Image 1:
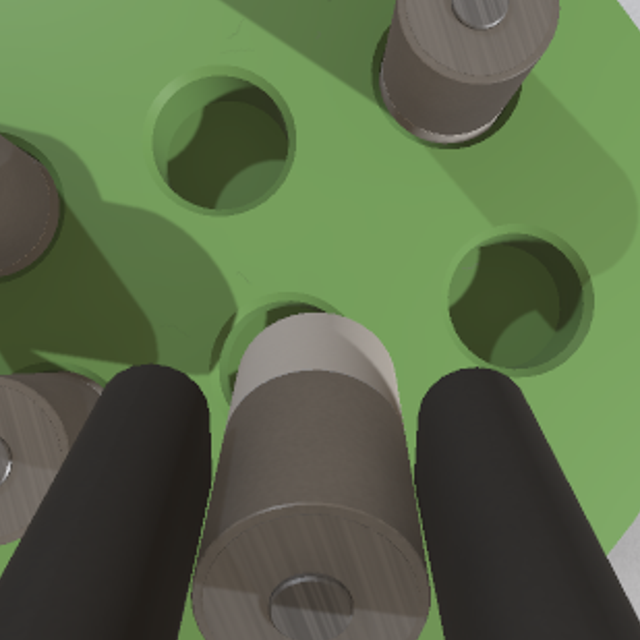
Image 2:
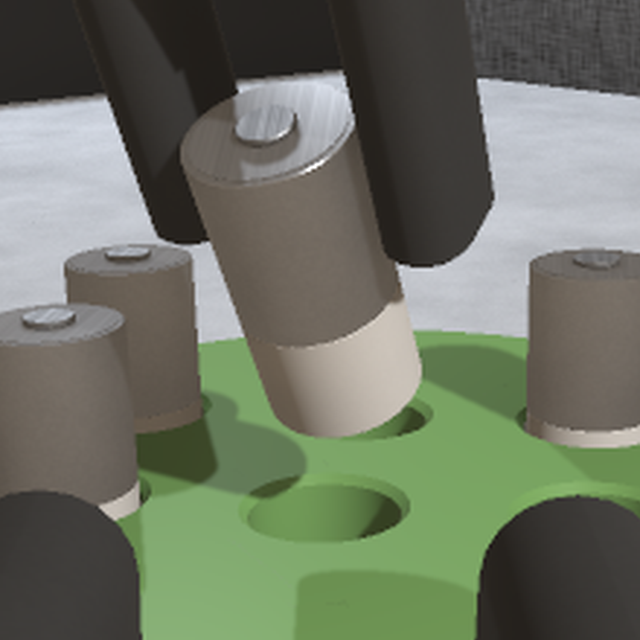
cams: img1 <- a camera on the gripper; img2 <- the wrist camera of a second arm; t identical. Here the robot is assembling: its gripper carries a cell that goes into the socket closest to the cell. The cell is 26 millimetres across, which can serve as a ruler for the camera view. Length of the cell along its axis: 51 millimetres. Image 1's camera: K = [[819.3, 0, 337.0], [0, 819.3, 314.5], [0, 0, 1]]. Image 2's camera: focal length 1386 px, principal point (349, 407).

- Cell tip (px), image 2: (345, 382)
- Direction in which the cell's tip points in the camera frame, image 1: [-0.01, -0.40, 0.92]
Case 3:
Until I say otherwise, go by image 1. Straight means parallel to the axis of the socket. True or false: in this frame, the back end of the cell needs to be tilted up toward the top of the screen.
True
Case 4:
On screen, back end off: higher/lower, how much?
Lower, 27°
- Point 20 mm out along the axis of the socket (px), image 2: (320, 398)
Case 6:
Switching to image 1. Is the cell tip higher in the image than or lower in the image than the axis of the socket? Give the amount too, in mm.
Lower, 2.1 mm
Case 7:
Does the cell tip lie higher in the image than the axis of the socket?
No
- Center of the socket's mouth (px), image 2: (324, 506)
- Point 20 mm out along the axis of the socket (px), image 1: (283, 370)
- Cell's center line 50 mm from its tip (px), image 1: (311, 603)
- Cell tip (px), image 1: (316, 384)
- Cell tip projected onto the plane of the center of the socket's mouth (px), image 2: (348, 515)
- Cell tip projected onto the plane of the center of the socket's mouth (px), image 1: (316, 380)
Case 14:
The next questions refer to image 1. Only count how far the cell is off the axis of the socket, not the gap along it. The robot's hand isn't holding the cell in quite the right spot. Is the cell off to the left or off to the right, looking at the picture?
It's off to the right.
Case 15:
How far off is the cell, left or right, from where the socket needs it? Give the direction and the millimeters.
5.6 mm right
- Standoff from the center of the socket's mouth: 24.1 mm
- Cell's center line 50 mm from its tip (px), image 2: (267, 130)
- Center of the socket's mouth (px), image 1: (287, 369)
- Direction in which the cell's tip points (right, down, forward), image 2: [0.22, 0.70, 0.68]
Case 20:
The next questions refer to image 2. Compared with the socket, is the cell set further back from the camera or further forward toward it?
Further forward
